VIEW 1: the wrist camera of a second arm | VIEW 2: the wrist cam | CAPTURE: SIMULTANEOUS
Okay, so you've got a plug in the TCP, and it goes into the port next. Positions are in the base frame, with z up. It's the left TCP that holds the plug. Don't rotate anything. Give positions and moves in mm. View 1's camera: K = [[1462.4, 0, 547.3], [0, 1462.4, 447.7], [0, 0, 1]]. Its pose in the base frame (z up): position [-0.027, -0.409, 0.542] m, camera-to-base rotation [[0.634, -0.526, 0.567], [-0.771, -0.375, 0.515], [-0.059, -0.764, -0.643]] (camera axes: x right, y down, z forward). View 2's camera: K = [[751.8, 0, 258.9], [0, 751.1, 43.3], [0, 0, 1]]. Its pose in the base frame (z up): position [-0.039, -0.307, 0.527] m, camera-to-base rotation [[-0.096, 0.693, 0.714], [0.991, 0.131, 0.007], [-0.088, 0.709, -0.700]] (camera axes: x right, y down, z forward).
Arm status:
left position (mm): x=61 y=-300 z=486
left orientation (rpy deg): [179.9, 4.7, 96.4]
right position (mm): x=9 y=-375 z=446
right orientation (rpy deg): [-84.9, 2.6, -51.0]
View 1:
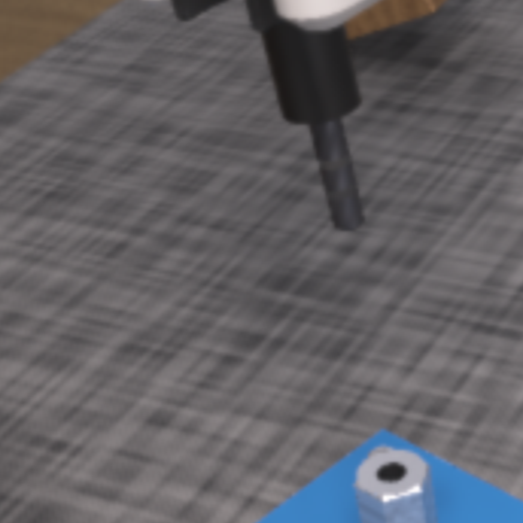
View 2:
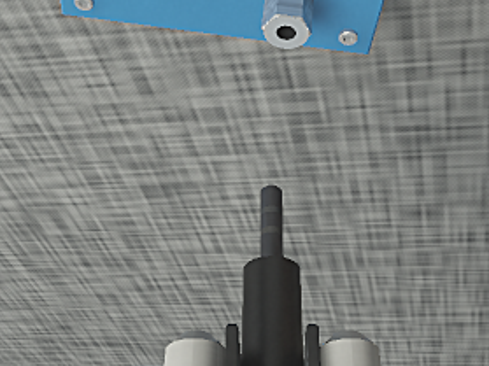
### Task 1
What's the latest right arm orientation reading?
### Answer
[-84.9, 2.6, -51.0]
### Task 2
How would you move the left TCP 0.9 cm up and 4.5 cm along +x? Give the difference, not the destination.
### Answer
x=45 y=0 z=9
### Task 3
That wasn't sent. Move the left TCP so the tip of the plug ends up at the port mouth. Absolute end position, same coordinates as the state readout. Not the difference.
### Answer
x=61 y=-300 z=450
